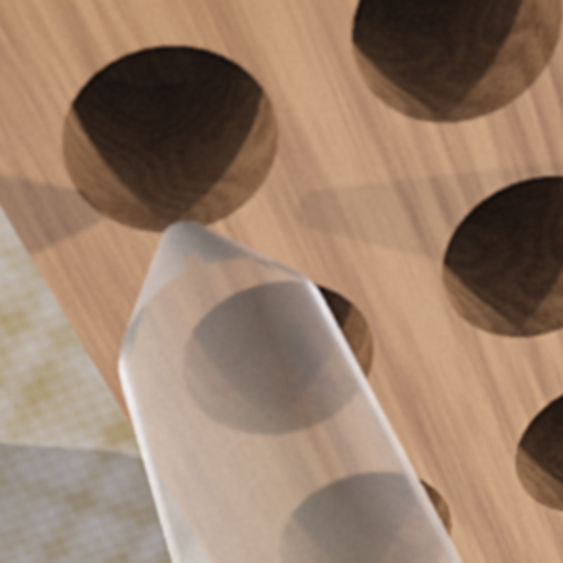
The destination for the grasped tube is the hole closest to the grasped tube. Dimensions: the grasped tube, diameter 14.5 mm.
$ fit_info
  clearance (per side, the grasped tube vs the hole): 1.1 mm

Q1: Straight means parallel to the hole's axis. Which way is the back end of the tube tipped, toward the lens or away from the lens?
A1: Away from the lens
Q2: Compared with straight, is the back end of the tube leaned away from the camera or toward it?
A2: Away from the camera
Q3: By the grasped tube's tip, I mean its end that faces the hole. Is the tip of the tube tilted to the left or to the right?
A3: The tip is tilted to the left.
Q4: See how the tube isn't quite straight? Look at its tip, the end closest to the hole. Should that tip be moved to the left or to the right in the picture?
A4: Right
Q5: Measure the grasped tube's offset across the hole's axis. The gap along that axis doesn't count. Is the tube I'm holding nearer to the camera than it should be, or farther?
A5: It's farther than it should be.
